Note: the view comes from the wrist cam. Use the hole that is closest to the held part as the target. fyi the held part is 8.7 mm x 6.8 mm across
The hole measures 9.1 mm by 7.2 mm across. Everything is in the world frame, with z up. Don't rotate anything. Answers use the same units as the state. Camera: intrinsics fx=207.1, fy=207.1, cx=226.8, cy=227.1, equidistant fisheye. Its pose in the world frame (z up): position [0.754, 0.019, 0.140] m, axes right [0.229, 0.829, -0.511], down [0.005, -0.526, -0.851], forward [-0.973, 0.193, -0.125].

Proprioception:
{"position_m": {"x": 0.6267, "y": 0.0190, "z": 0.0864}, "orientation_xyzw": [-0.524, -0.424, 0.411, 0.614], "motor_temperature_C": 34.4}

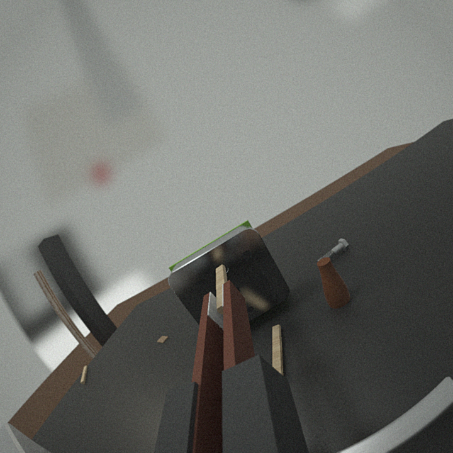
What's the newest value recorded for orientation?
[-0.524, -0.424, 0.411, 0.614]

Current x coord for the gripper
0.6267

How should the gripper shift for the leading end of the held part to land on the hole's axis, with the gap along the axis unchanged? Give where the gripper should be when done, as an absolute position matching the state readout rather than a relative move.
{"x": 0.6267, "y": 0.0190, "z": 0.0796}
